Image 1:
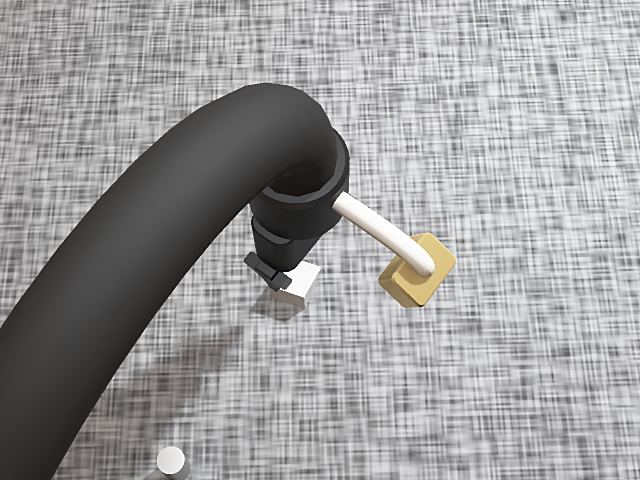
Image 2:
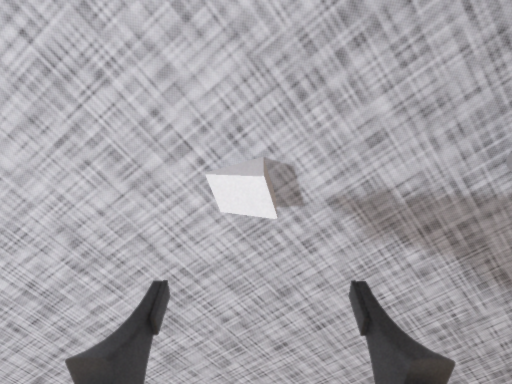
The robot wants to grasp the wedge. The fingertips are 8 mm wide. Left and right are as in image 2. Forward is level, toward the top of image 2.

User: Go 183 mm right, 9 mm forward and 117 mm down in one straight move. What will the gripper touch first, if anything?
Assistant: The solid steel cylinder
